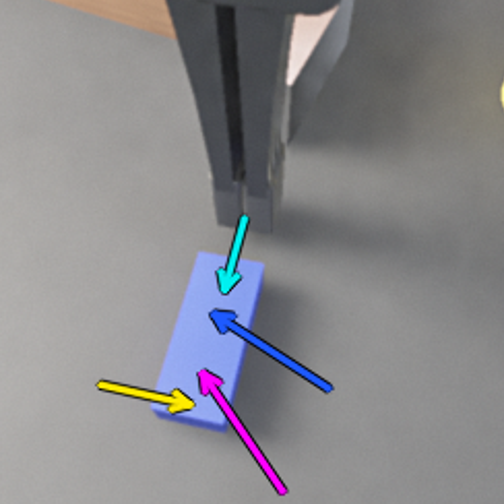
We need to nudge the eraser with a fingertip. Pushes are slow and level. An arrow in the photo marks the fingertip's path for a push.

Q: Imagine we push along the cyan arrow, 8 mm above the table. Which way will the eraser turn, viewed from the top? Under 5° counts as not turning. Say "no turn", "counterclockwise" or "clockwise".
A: no turn
